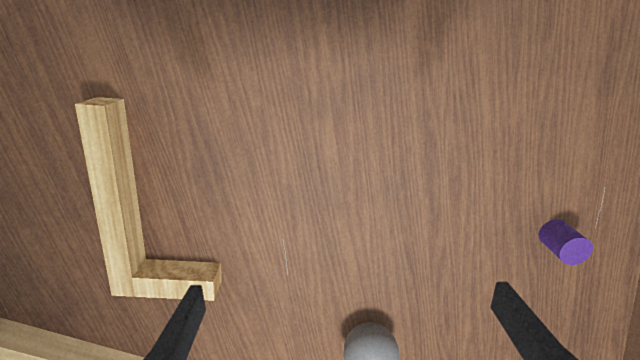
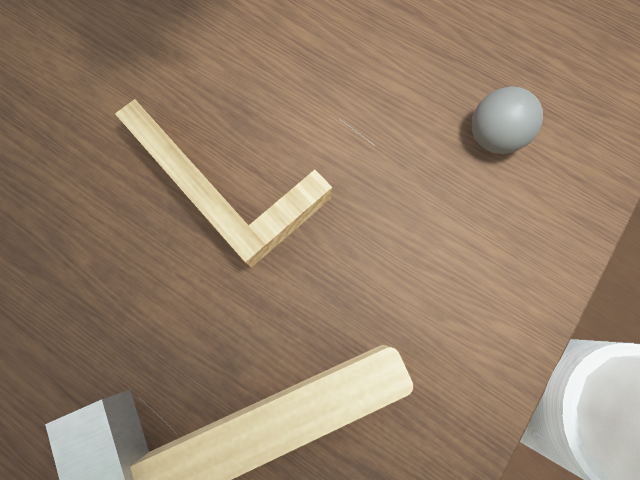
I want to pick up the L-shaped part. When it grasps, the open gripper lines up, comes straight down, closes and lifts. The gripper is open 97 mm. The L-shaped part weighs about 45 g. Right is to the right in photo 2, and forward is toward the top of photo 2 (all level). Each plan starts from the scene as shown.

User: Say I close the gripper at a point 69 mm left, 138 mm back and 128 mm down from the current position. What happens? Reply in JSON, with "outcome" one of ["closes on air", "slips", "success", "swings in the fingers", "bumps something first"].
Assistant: {"outcome": "success"}

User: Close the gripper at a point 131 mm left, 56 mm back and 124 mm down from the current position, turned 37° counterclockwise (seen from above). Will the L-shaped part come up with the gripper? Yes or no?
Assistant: No

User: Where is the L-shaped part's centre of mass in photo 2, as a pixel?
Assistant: (221, 191)

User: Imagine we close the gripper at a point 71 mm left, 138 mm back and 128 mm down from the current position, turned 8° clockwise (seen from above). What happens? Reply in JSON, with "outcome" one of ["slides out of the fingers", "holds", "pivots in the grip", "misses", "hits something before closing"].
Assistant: {"outcome": "holds"}

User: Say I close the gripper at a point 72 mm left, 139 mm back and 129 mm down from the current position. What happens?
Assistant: It's held firmly, and lifts cleanly.

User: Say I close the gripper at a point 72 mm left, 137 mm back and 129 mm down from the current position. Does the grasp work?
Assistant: Yes.

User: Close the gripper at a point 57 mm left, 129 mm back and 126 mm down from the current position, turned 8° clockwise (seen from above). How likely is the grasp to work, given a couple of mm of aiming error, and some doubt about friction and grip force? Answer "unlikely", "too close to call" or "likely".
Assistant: likely

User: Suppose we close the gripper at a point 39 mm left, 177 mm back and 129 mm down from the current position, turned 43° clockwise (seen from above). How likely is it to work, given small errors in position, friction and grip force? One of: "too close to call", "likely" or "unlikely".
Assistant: unlikely

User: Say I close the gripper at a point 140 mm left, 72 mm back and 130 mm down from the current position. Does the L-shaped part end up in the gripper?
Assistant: No

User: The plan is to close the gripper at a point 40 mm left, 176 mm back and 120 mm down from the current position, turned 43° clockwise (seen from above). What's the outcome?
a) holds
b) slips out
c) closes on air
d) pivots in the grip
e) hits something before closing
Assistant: b

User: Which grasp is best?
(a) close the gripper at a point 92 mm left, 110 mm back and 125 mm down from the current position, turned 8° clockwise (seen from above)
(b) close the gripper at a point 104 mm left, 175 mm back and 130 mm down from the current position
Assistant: (a)
